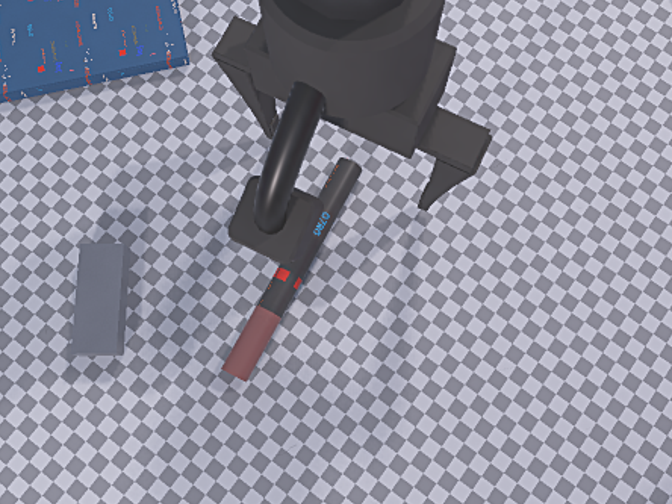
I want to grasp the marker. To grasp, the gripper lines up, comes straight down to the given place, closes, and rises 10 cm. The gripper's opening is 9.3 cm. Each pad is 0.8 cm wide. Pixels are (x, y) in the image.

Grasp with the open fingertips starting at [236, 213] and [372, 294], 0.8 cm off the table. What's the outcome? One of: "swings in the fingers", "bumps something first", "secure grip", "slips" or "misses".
secure grip
